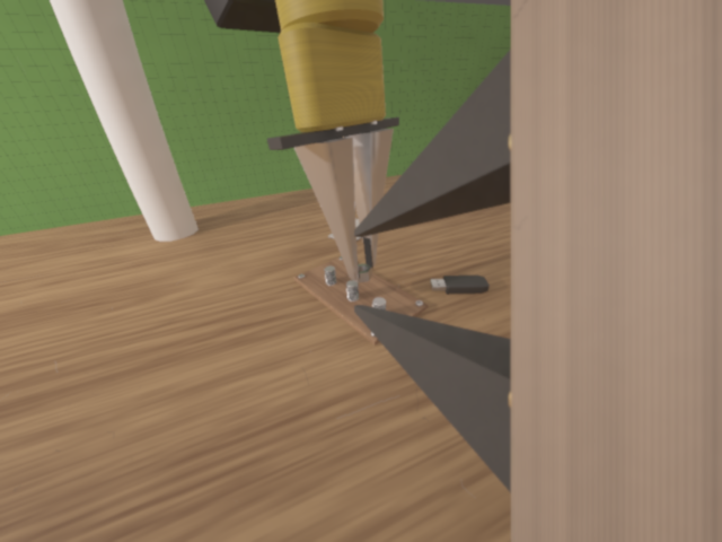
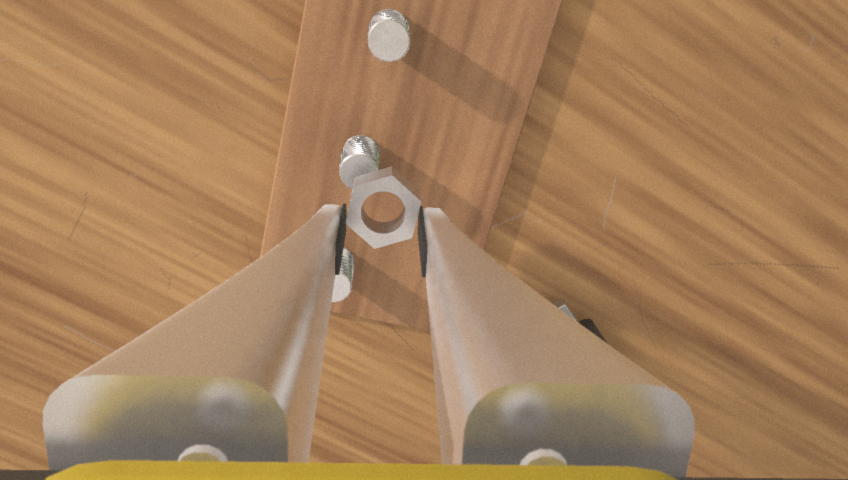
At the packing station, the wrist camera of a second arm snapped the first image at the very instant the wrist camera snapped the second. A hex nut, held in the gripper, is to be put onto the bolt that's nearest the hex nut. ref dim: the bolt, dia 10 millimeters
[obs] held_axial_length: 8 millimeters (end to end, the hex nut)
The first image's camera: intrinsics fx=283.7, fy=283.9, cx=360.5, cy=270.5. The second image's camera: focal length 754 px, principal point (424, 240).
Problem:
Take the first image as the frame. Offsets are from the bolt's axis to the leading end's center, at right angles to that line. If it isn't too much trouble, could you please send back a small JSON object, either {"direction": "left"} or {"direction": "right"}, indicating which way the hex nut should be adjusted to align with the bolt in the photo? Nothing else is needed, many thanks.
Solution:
{"direction": "left"}

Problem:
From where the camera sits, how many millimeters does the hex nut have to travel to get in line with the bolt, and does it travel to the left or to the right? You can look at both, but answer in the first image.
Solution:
8 mm, to the left

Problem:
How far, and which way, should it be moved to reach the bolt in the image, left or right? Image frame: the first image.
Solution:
8 mm left

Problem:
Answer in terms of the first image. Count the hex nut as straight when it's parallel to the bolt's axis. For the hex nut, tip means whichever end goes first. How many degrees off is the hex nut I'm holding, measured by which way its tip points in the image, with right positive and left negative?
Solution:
4°

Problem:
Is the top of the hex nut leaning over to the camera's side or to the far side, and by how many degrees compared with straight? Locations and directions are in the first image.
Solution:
To the far side, 3 degrees.

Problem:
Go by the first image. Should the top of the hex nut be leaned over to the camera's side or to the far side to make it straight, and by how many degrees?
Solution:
To the camera's side, 3 degrees.

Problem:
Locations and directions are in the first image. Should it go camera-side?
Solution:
Yes.

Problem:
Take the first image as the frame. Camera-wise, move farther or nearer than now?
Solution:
Nearer
